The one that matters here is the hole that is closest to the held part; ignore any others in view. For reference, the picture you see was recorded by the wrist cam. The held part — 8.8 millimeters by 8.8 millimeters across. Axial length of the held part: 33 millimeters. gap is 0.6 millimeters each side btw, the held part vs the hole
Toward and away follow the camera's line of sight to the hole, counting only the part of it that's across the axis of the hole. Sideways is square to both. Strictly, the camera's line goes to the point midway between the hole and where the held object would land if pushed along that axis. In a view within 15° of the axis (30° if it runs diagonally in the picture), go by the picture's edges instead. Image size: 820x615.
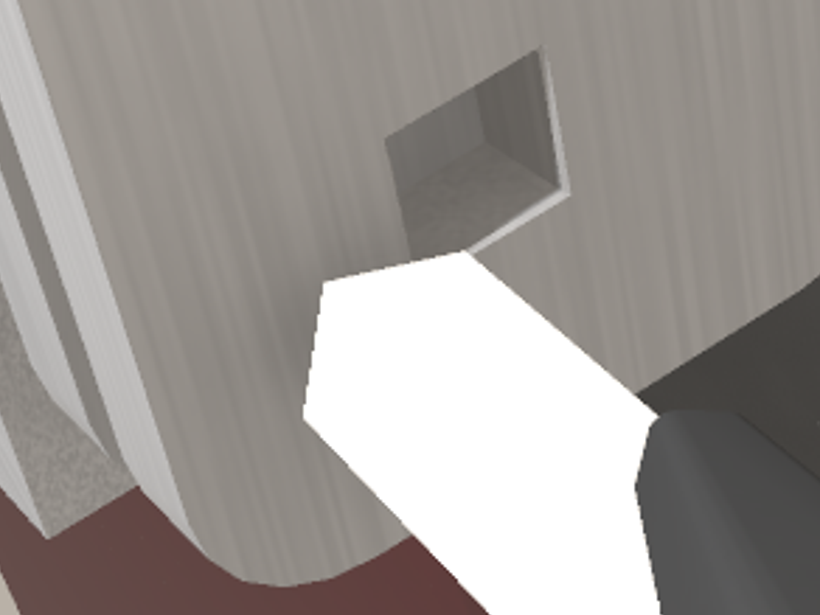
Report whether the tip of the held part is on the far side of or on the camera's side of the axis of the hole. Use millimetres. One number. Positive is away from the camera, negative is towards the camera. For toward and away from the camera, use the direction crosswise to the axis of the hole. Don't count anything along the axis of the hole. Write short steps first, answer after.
Tip at (379,330), hole at (480,167)
Gap along the axis ≈ 2.0 mm
Pushed straight in, it lands at (356,312)
Its miss has a component of 10.0 px towards the camera
Scale that way ≈ 12.52 px/mm
Offset = 10.0 / 12.52 = 0.8 mm
=> -0.8

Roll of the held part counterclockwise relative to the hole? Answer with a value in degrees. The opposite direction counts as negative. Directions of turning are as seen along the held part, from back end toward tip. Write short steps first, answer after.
Across its tip, its midline runs from (316,345) to (440,316)
Matched to the hole, that would run from (316,364) to (441,296)
So it's rolled about 20° clockwise
=> -20

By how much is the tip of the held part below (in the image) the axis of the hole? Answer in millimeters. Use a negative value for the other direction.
10.3

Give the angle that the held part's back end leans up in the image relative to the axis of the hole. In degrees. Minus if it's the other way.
-4

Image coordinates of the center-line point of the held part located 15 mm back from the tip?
(551,494)

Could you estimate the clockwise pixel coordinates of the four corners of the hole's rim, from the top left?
(389,140), (541,50), (566,193), (421,281)
